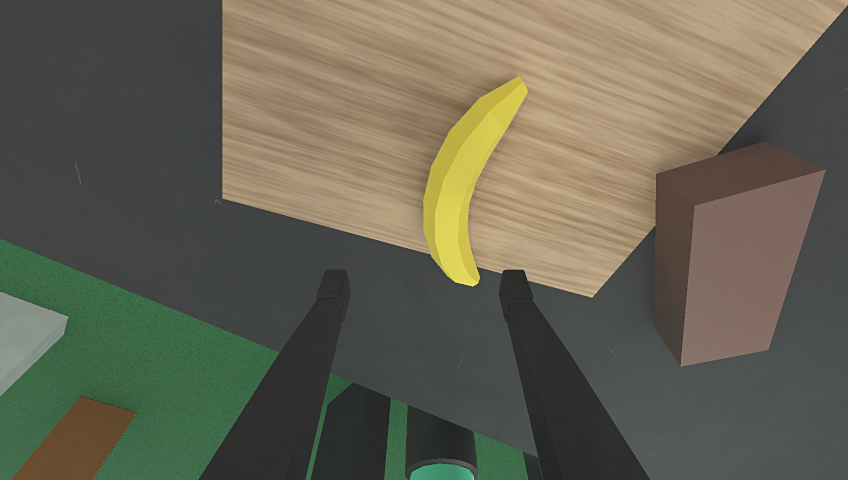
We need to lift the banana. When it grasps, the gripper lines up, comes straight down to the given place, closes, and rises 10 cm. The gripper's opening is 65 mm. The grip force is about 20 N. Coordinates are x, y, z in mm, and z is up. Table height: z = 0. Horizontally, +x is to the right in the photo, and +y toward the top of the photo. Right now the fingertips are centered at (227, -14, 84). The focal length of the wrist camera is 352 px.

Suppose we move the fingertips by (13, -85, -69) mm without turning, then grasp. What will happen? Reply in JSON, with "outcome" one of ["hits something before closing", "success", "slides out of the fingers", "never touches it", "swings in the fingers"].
{"outcome": "never touches it"}

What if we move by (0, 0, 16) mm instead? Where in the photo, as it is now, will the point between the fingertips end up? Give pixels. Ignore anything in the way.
(424, 310)

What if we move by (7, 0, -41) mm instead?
(437, 228)

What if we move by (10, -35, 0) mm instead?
(445, 335)

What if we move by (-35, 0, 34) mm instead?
(325, 348)
